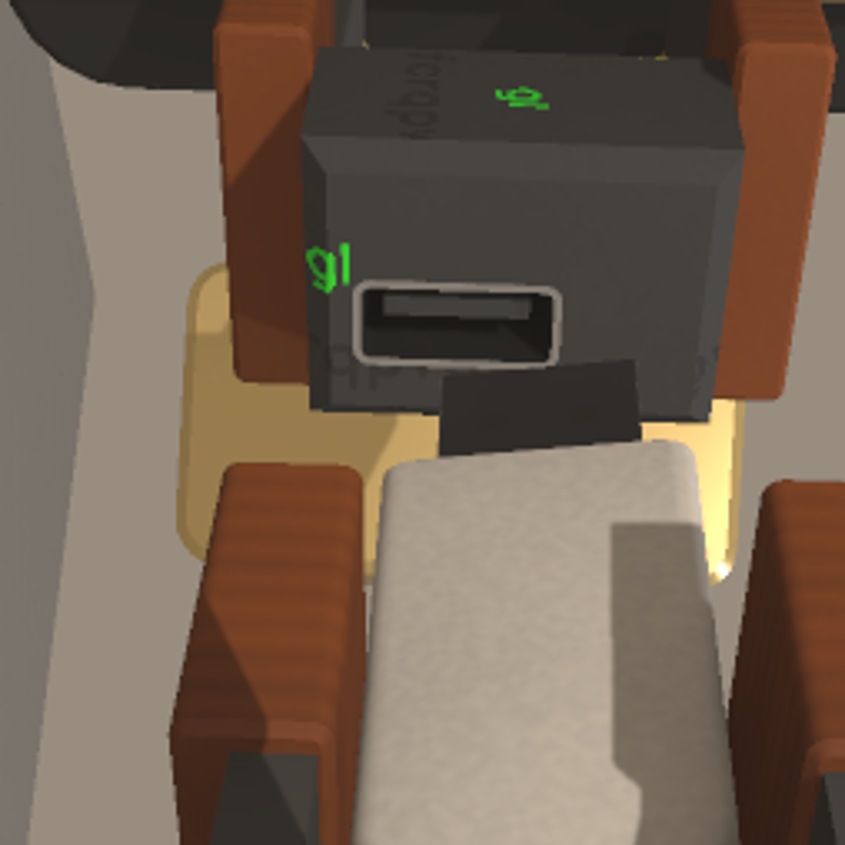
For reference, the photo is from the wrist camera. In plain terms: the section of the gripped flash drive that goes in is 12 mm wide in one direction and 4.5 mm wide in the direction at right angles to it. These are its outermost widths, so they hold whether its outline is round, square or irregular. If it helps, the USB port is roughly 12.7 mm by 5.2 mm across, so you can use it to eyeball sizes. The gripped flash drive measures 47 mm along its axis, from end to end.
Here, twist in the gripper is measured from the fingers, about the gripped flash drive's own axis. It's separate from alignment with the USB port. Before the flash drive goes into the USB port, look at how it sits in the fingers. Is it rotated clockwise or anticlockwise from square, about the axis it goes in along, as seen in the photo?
It's rotated anticlockwise from square.
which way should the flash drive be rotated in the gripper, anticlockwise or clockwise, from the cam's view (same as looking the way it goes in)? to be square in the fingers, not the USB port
clockwise
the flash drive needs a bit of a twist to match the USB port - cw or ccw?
cw
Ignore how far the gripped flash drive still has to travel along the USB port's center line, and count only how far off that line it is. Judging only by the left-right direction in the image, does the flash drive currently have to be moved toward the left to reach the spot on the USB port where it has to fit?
Yes
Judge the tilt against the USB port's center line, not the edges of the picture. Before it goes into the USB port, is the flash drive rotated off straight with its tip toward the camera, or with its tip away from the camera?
It's rotated with its tip toward the camera.
